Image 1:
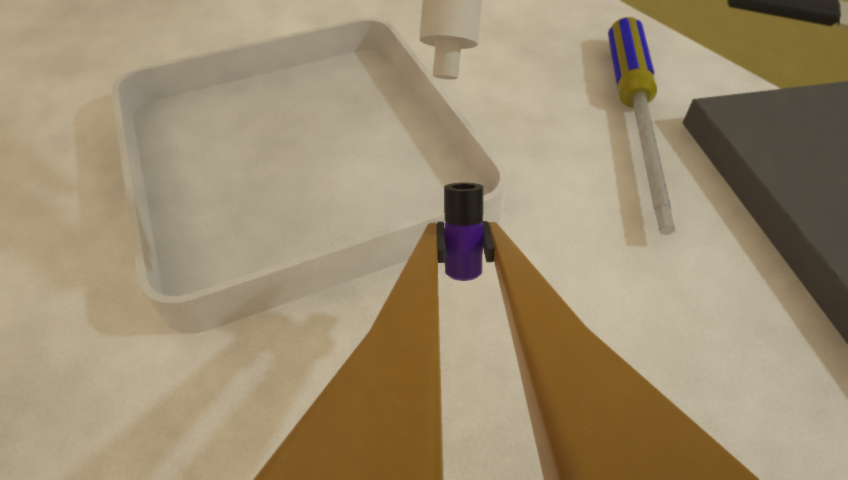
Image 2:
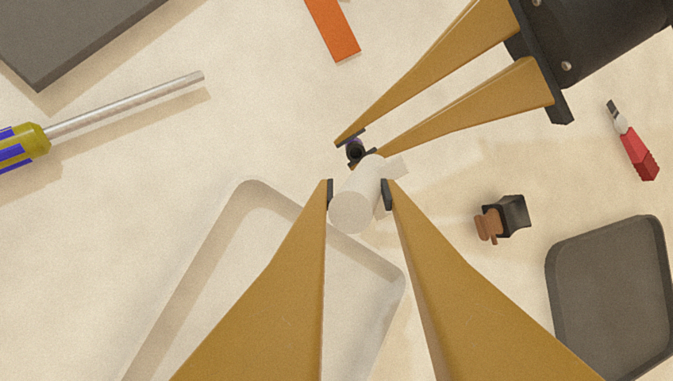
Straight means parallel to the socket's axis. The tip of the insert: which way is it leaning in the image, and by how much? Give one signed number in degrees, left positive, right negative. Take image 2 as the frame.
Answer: -12°
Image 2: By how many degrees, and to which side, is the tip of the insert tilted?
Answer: 12° to the right
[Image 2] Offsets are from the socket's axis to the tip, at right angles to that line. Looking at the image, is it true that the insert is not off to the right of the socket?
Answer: No
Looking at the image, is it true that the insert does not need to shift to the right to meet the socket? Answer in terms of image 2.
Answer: Yes
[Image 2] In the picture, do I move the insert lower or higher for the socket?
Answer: Move it higher in the picture.
